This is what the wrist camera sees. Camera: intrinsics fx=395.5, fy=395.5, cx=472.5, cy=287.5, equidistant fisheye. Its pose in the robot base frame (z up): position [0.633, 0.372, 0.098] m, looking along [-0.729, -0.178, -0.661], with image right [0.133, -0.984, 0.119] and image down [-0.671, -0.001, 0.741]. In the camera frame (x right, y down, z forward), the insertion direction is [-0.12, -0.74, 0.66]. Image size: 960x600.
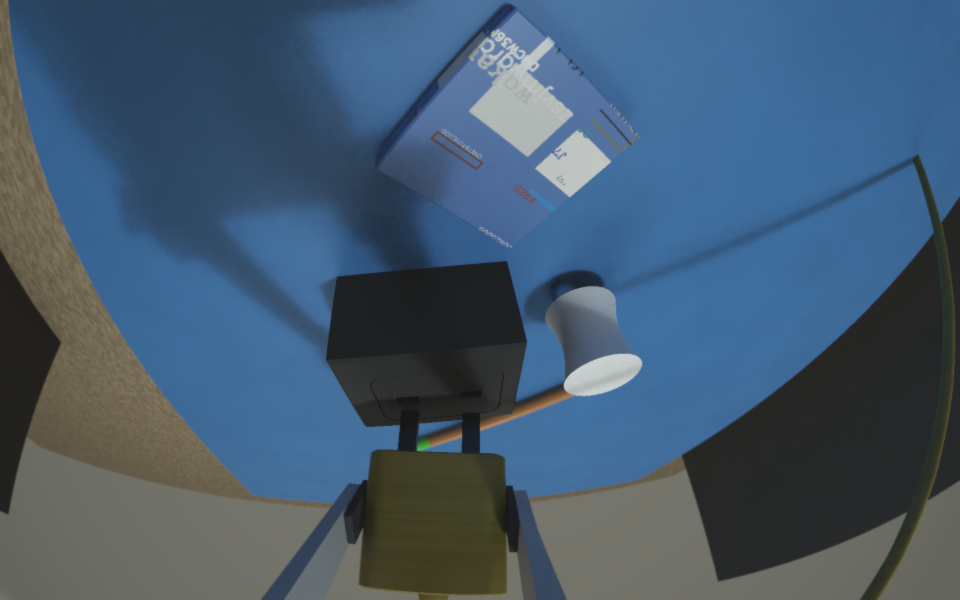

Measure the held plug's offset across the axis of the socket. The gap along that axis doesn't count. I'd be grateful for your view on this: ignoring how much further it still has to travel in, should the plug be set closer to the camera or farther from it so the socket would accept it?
closer
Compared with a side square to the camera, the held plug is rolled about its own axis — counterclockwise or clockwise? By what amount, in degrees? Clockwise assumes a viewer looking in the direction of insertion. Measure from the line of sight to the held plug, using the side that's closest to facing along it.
5 deg counterclockwise
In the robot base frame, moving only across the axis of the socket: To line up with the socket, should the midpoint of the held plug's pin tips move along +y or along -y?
+y
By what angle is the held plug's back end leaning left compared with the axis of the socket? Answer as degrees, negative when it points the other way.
7
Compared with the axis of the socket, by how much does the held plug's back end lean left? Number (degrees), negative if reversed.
7
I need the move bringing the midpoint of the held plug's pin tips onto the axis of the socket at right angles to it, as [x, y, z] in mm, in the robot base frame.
[7.0, 0.7, 0.0]
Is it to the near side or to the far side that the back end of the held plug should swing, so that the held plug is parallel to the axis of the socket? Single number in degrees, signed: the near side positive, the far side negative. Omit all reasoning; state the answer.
2
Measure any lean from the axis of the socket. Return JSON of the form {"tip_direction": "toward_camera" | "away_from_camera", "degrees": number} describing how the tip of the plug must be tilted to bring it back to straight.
{"tip_direction": "away_from_camera", "degrees": 2}
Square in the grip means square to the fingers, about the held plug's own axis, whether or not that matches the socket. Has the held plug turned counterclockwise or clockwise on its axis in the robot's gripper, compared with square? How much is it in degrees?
0 deg
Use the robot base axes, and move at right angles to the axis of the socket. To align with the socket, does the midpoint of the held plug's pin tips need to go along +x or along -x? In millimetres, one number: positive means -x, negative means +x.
-7.0
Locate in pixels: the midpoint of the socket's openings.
[439, 397]
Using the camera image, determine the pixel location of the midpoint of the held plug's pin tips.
[440, 413]
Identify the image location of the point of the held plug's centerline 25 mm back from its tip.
[437, 480]
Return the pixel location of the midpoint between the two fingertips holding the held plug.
[437, 498]
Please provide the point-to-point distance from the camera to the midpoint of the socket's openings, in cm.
14.0 cm
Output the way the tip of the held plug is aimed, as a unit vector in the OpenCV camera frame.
[0.01, -0.77, 0.64]
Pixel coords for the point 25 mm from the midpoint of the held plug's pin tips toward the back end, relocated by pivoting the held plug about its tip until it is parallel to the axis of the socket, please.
[447, 479]
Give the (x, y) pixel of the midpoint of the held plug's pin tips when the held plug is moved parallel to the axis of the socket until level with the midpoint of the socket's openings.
[440, 405]
